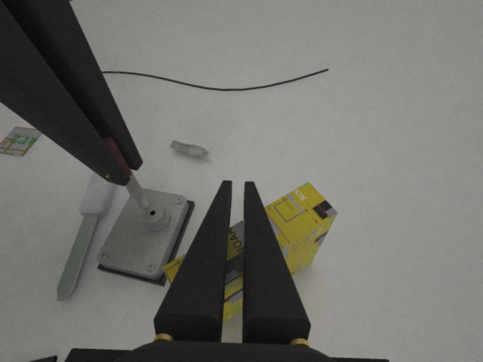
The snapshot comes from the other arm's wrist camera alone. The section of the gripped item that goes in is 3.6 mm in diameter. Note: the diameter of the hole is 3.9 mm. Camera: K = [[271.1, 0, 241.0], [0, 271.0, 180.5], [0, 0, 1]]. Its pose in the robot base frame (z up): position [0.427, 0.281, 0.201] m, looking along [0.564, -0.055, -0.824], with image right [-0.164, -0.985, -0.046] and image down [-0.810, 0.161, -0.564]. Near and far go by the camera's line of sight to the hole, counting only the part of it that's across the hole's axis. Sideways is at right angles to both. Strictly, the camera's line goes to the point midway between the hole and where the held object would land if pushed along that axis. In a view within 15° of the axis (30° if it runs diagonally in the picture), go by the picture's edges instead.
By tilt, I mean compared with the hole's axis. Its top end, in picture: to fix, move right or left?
left
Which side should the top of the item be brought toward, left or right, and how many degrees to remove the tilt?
Left, 2.9°
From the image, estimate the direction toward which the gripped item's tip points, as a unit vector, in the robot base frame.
[0.04, 0.08, -1.00]
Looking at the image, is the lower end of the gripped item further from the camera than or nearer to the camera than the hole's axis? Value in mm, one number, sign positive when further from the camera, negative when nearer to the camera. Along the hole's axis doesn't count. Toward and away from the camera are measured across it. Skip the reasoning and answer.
+3.8
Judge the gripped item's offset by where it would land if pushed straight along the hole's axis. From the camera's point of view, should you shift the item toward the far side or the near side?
The near side
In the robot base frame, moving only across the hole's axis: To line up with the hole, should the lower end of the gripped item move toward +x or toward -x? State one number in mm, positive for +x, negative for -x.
-2.2
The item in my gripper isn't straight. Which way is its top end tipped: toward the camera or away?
Toward the camera.
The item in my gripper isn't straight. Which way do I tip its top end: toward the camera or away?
Away from the camera.
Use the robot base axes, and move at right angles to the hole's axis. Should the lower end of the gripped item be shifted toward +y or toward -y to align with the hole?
-y
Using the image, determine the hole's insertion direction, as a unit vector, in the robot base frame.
[0.00, 0.00, -1.00]
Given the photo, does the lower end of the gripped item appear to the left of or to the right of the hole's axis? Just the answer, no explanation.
left
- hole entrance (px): x=152, y=212
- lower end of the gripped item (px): x=145, y=208
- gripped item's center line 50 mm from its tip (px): x=122, y=167
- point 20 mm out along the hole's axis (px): x=143, y=198
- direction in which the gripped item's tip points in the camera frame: [-0.04, 0.54, 0.84]
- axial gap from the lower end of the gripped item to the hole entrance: 4.4 mm
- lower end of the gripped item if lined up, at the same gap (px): x=150, y=210
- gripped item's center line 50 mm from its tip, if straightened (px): x=115, y=165
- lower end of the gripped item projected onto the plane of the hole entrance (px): x=147, y=211
